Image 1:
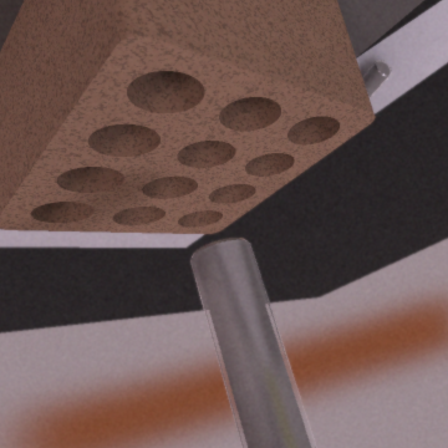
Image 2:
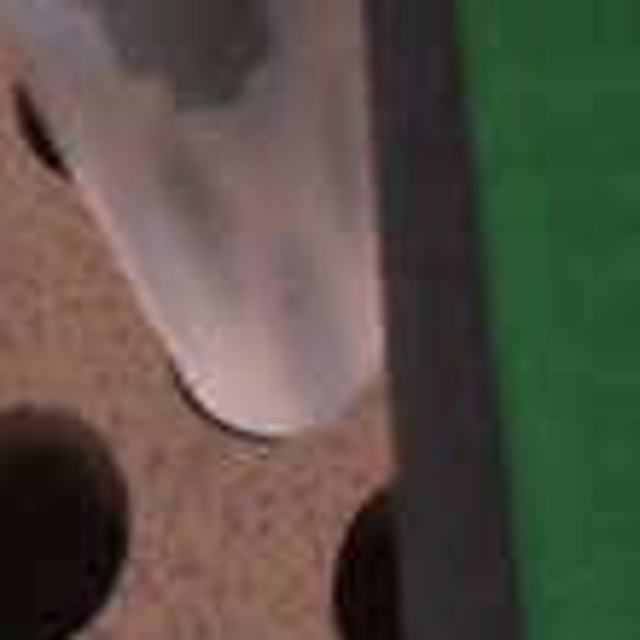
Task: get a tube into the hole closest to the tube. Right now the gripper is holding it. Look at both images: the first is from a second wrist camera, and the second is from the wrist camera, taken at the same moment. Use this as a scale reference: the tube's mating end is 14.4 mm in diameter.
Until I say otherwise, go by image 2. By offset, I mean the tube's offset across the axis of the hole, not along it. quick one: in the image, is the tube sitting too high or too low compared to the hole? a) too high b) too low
b
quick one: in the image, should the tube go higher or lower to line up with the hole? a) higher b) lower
a
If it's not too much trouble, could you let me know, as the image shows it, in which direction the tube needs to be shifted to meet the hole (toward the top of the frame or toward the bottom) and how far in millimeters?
Toward the top of the frame, 4 mm
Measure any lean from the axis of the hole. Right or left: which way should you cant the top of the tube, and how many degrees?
Right, 6 degrees
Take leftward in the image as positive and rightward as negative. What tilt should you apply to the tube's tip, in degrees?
6°
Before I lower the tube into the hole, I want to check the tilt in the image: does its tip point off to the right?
Yes
